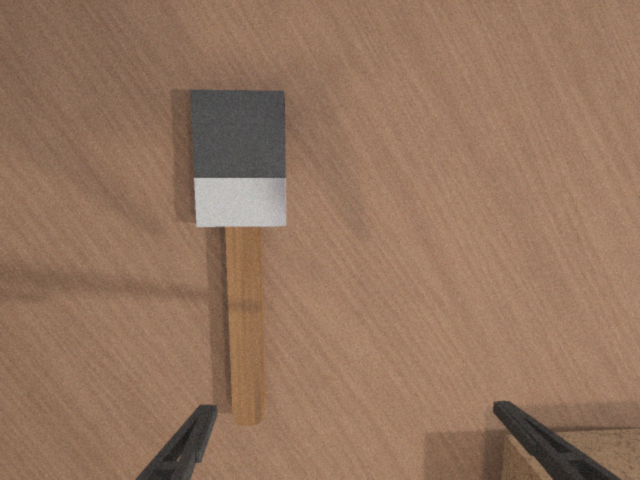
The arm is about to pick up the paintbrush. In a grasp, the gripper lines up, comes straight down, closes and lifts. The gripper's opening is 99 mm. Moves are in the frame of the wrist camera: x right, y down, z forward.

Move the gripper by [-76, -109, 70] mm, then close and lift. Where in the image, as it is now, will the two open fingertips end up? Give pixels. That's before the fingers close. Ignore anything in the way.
[111, 146] and [297, 151]

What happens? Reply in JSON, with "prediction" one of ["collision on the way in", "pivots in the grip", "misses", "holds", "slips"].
{"prediction": "holds"}

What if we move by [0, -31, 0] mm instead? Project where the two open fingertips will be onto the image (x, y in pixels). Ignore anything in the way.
[217, 322] and [492, 322]

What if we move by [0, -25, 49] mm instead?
[245, 311] and [447, 312]

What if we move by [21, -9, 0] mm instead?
[277, 382] and [550, 380]

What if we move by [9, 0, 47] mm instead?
[263, 364] and [466, 363]
